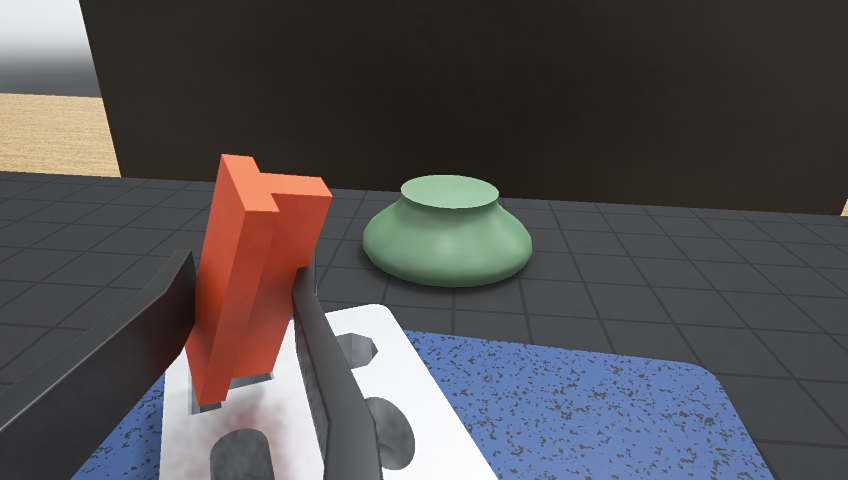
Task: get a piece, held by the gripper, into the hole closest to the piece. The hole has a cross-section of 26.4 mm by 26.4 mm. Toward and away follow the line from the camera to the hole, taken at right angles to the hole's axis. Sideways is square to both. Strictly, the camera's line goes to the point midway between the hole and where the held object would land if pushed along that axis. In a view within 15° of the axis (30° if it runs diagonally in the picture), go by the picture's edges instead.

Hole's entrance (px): (231, 377)
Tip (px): (231, 367)
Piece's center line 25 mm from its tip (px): (246, 314)
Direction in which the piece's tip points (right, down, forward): [-0.38, 0.78, 0.50]
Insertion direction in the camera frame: [-0.03, 0.90, 0.43]
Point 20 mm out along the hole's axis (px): (223, 331)
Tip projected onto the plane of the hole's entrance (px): (235, 391)

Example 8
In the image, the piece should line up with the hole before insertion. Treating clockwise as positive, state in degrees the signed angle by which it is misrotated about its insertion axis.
-9°

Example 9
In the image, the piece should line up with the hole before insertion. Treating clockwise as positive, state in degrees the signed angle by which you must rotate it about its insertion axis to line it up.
+9°

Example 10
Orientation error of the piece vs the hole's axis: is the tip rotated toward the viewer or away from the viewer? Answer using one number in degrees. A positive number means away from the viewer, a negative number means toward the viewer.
15

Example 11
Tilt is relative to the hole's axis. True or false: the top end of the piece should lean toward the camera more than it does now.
False

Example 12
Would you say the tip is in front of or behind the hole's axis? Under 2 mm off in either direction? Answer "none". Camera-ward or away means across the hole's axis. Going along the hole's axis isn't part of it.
In front

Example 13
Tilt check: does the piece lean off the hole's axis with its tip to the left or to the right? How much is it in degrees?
15° left
